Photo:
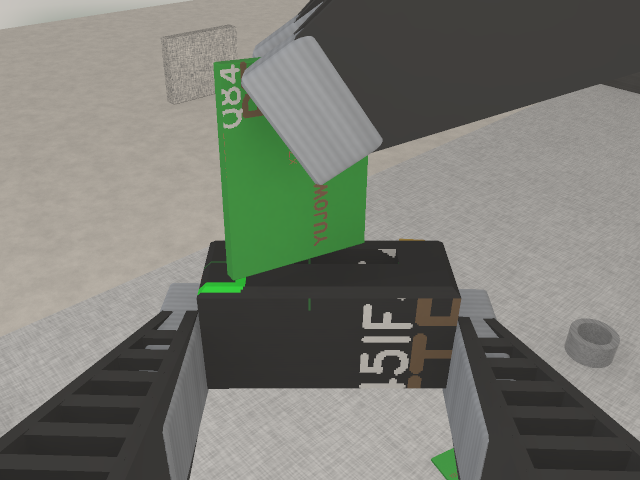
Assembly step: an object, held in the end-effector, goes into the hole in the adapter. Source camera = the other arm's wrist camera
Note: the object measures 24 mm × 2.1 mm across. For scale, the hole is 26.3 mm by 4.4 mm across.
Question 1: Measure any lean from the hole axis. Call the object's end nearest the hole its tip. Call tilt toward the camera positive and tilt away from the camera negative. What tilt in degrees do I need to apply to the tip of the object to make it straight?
-6°

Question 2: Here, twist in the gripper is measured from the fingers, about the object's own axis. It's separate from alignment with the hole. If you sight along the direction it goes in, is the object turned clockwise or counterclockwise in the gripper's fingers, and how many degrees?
Counterclockwise, 31 degrees

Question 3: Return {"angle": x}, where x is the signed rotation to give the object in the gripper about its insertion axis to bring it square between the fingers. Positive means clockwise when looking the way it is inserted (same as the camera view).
{"angle": 31}

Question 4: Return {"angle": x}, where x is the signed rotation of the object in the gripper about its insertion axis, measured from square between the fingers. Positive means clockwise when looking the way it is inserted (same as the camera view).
{"angle": -31}

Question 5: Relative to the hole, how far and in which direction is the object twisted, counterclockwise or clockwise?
It's twisted 31° counterclockwise.

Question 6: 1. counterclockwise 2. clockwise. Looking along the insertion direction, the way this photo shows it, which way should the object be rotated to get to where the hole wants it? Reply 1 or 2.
2

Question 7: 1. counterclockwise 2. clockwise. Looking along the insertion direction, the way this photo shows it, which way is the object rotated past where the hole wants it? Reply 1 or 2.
1

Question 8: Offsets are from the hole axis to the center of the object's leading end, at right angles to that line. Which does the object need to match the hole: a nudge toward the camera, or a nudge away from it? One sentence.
It needs a nudge away from the camera.

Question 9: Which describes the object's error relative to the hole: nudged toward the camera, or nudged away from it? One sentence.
It's nudged toward the camera.

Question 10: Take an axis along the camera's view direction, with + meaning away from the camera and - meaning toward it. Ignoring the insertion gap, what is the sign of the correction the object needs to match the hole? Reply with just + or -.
+

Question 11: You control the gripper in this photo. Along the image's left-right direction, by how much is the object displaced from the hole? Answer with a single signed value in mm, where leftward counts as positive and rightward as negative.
+3.3 mm

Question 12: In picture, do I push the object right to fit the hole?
Yes

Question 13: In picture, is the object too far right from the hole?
No
